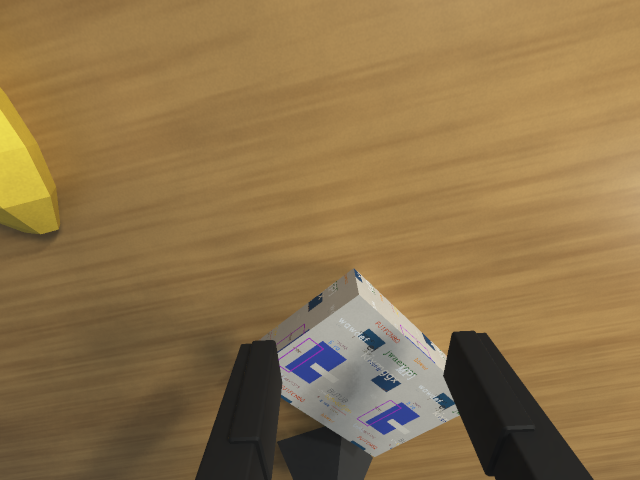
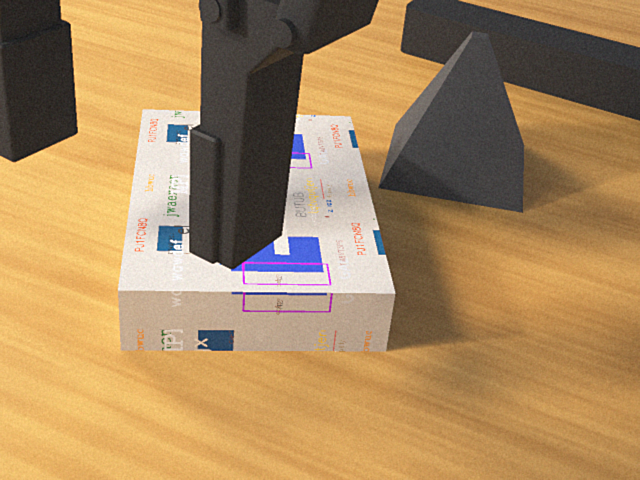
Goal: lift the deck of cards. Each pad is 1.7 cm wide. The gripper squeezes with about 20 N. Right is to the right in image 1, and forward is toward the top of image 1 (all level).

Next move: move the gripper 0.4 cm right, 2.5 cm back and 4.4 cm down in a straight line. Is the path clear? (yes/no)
no
